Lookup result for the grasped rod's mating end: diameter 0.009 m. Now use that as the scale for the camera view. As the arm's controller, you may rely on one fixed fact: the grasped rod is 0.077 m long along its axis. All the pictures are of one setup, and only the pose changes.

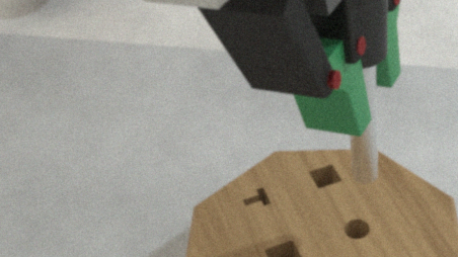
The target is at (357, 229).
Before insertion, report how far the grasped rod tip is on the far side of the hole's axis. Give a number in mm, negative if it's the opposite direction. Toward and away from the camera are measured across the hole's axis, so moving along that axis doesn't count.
4
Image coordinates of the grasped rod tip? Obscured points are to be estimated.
(365, 176)

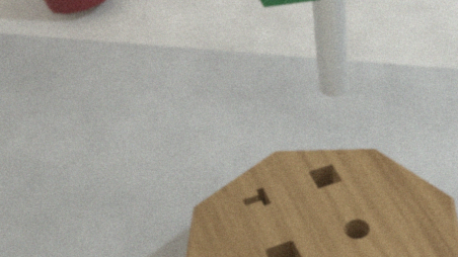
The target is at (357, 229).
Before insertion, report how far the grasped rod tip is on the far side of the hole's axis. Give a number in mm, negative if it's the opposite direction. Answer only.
3
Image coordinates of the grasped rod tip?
(333, 89)

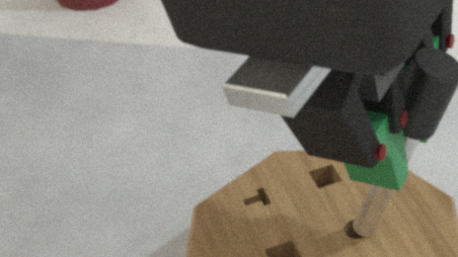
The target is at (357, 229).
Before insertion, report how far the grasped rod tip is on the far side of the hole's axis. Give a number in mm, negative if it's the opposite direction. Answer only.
-1
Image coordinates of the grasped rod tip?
(363, 228)

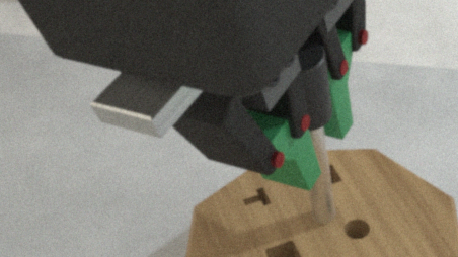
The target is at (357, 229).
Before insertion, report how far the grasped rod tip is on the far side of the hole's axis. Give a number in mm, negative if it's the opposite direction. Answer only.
7
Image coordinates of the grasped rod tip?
(324, 215)

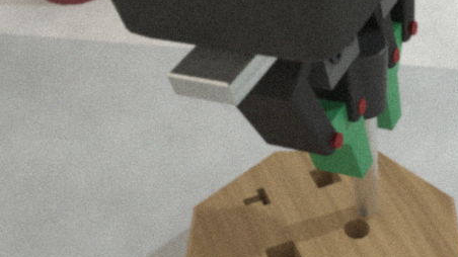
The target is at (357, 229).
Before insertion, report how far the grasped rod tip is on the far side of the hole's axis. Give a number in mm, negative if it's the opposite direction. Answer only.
9
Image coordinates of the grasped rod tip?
(366, 209)

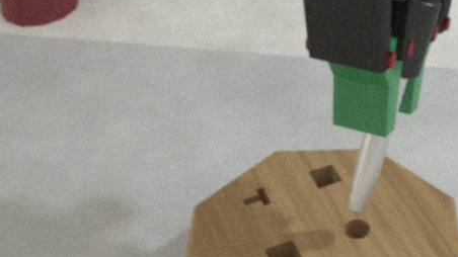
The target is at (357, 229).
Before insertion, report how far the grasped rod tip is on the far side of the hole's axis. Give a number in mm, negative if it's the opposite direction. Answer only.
0
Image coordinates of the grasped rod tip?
(356, 207)

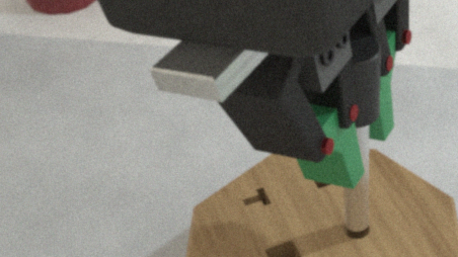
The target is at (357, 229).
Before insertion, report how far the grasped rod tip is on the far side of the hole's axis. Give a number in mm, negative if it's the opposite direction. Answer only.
0
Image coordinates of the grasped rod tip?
(356, 223)

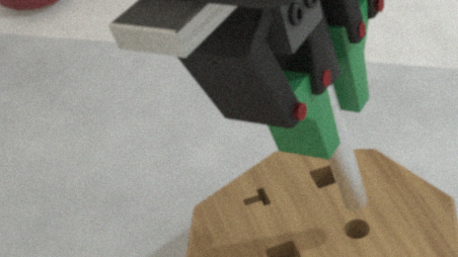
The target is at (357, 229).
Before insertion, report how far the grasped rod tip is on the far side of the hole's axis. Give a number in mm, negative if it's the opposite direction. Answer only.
1
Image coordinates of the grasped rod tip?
(356, 203)
